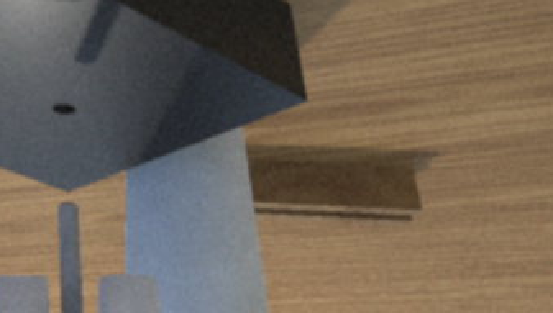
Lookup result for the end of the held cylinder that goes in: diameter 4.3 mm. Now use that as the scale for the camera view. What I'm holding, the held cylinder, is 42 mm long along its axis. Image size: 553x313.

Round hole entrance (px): (64, 109)
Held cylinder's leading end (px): (67, 204)
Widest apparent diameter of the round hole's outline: 22 px
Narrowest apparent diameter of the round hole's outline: 10 px
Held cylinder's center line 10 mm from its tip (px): (69, 255)
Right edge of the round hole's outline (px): (75, 109)
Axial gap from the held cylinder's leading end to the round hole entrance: 21.5 mm
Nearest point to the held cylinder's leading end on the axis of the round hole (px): (60, 204)
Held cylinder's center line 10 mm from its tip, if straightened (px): (66, 254)
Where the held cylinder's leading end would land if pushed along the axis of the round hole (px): (71, 109)
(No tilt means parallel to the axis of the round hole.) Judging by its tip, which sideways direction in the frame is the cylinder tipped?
Left
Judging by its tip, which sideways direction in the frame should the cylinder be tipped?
Right
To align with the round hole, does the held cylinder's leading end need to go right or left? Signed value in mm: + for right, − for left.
-1.6
